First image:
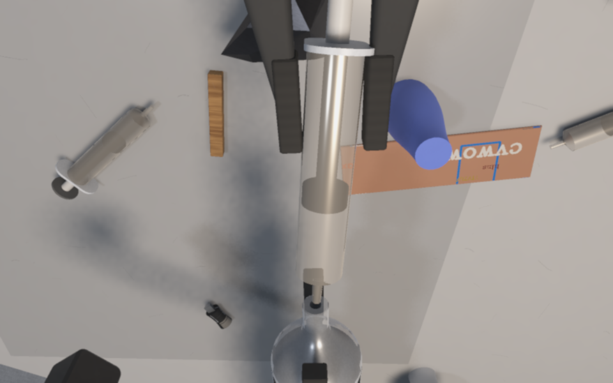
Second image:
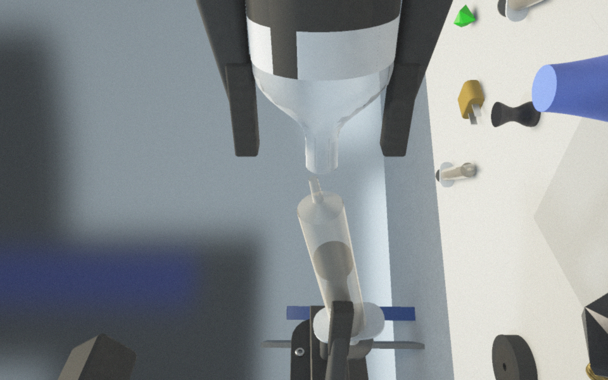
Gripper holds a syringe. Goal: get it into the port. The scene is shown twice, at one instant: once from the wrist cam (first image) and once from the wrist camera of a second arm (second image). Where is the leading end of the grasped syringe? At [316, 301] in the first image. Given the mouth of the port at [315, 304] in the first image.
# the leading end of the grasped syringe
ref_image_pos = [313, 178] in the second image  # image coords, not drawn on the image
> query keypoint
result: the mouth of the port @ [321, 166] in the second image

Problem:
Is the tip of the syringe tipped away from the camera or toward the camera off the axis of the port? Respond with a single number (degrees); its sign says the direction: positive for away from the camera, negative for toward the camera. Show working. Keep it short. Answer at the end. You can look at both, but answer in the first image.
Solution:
Tip at [316, 301]
50 mm back along its center line: [327, 162]
If it were straight, that would be at [314, 177]
The difference has a component of 17.0 px away from the camera
At about 1.86 px/mm, that's 17.0 / 1.86 = 9.1 mm
Its tail end leans asin(9.1 / 50) = 10° that way, so its tip points toward the camera
Answer: -10
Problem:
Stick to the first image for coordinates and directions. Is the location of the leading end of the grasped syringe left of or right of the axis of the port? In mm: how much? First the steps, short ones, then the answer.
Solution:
Tip at [316, 301], port at [315, 304]
Gap along the axis ≈ 4.7 mm
Pushed straight in, it lands at [316, 310]
Its miss has a component of 0.8 px right
Scale that way ≈ 2.87 px/mm
Offset = 0.8 / 2.87 = 0.3 mm
Answer: right, 0.3 mm
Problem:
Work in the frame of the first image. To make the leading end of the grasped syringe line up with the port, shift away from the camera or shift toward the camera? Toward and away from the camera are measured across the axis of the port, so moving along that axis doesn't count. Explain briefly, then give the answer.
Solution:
The first image: tip at [316, 301], port at [315, 304]
The second image: tip at [313, 178], port at [321, 166]
Let g be the gap along the axis, d the offset away from the first image's camera, and s the offset to the right in the first image
s ≈ 0.3 mm
In the first image it looks 1.0 mm out along the axis: 0.65 g + 0.76 d = 1.0
In the second image it looks 3.8 mm out along the axis: 0.84 g - 0.02 d - 0.54 s = 3.8
Solving: g = 4.7 mm, d = -2.7 mm
Answer: away
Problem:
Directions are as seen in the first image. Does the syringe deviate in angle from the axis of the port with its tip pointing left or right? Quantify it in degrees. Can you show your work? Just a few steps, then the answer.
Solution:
Tip at [316, 301]
50 mm back along its center line: [327, 162]
If it were straight, that would be at [314, 177]
The difference has a component of 13.8 px right
At about 3.56 px/mm, that's 13.8 / 3.56 = 3.9 mm
Its tail end leans asin(3.9 / 50) = 4° that way, so its tip points left
Answer: left, 4°
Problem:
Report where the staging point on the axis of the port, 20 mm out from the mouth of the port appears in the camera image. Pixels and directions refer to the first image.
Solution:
[314, 263]
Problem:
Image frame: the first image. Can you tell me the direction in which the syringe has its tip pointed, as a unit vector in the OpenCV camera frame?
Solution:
[-0.06, 0.91, 0.41]
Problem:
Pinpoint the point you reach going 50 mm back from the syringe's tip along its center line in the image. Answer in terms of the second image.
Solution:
[337, 277]
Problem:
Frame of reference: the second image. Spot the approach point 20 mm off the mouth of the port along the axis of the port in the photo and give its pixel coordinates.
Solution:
[321, 217]
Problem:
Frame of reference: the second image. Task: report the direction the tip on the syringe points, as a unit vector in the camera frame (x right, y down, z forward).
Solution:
[-0.20, -0.74, -0.64]
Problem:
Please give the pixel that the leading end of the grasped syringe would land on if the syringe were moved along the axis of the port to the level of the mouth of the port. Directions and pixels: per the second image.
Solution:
[312, 165]
